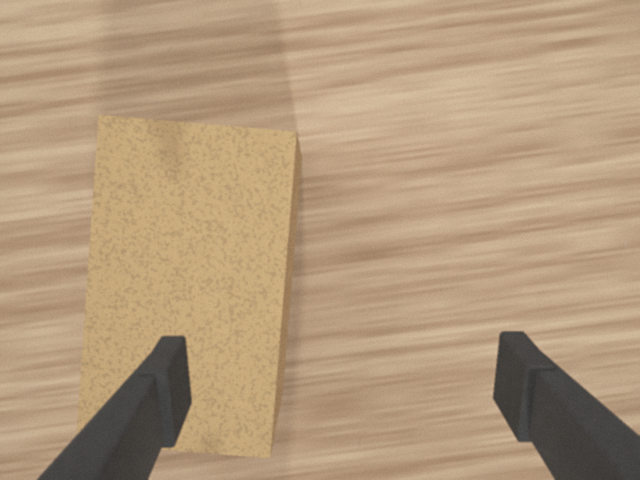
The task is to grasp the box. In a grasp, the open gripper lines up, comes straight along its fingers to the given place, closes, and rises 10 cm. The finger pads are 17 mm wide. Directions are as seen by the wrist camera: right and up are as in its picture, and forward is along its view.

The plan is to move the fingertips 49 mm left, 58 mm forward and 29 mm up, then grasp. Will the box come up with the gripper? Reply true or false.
true

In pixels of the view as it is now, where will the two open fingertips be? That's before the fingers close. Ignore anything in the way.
(100, 251) and (310, 248)

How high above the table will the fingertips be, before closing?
47 mm

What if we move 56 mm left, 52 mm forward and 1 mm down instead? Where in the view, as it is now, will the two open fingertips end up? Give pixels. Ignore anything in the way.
(74, 335) and (291, 333)

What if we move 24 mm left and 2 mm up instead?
(98, 362) and (404, 357)
